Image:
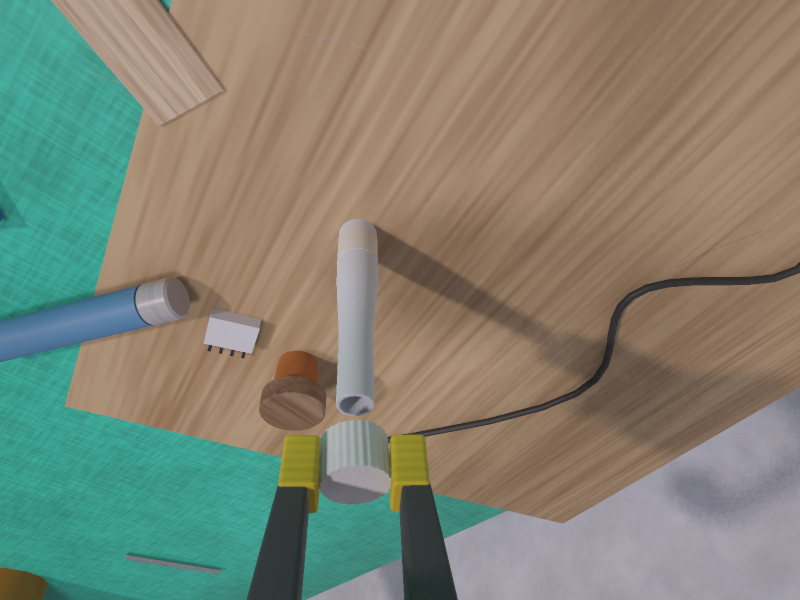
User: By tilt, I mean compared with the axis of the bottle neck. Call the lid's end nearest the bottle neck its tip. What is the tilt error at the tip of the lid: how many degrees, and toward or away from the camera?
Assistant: 4° away from the camera
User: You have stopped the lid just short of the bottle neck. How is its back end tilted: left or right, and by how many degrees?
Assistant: Right, 3°
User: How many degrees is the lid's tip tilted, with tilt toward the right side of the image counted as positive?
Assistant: -3°
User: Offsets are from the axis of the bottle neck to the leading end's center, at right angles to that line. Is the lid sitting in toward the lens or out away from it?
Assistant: in
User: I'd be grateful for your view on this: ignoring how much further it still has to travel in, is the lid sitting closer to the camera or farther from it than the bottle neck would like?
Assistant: closer
